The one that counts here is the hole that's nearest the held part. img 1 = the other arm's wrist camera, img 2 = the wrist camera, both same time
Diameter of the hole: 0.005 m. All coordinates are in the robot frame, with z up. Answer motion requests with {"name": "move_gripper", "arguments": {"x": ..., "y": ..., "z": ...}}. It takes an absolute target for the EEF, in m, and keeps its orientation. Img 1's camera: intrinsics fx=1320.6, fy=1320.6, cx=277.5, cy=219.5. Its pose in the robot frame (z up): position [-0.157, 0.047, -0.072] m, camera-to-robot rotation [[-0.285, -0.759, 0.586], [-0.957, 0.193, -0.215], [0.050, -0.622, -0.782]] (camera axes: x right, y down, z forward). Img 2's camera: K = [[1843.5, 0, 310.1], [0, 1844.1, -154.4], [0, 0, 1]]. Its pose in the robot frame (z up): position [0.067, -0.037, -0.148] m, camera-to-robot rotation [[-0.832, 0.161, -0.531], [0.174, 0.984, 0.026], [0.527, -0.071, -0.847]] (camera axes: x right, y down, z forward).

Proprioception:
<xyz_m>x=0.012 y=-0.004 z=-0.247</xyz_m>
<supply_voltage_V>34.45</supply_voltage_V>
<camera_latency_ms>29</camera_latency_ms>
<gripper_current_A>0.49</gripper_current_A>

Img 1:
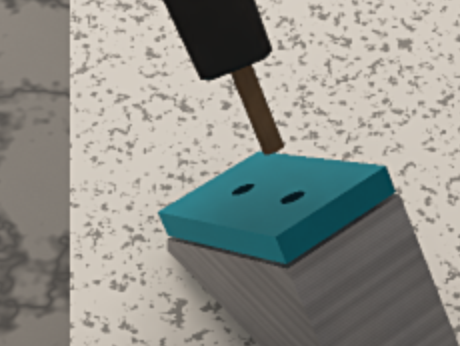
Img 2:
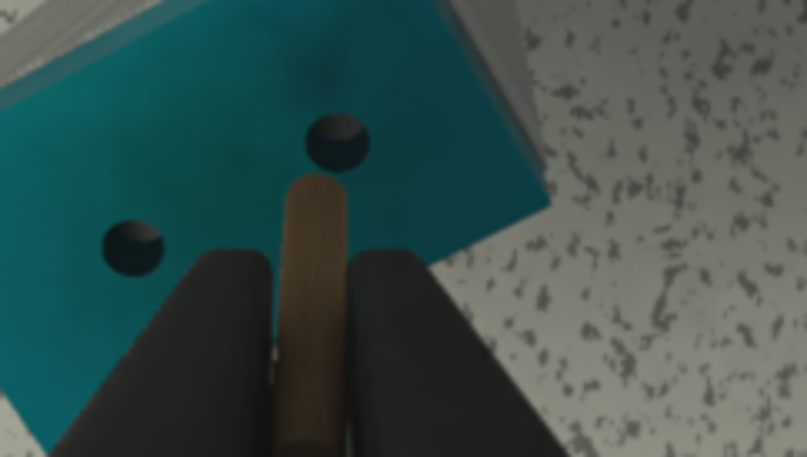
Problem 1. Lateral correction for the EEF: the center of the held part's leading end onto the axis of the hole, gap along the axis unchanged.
{"name": "move_gripper", "arguments": {"x": 0.011, "y": -0.004, "z": -0.246}}
